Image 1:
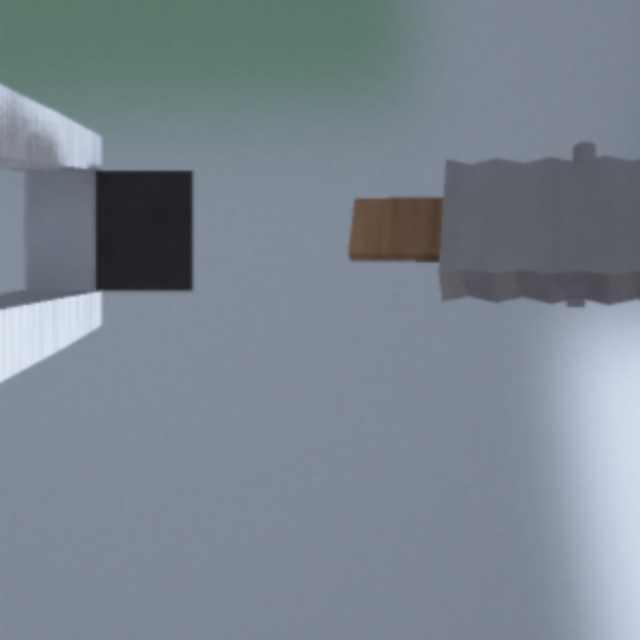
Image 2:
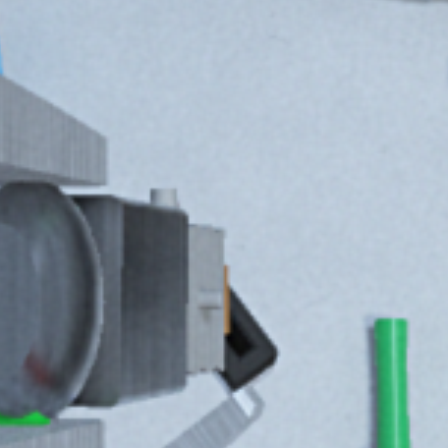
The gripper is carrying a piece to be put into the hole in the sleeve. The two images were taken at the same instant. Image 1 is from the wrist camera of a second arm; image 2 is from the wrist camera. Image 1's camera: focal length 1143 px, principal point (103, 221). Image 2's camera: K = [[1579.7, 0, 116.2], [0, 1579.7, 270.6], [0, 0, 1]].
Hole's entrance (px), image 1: (192, 230)
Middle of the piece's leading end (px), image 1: (352, 229)
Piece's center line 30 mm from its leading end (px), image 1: (579, 228)
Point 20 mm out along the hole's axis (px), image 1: (331, 230)
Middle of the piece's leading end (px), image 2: (223, 299)
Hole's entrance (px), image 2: (225, 324)
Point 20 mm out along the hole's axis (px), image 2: (227, 300)
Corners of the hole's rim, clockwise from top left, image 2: (197, 302), (212, 291), (254, 346), (239, 357)
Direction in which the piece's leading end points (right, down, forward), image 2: [0.31, 0.01, 0.95]
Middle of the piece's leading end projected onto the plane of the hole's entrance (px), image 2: (221, 326)
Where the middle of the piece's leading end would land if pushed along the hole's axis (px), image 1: (192, 229)
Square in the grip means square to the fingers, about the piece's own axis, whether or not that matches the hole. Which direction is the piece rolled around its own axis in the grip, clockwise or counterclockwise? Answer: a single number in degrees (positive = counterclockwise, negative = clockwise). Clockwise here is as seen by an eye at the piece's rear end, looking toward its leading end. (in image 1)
0
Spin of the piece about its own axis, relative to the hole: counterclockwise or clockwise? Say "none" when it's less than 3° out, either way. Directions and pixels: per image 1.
Clockwise
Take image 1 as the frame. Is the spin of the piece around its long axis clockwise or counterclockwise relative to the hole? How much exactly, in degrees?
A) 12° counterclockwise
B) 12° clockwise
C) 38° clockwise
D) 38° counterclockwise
C
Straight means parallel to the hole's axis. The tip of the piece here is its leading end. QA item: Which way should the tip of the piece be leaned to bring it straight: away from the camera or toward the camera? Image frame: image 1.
The tip should be leaned 19° toward the camera.
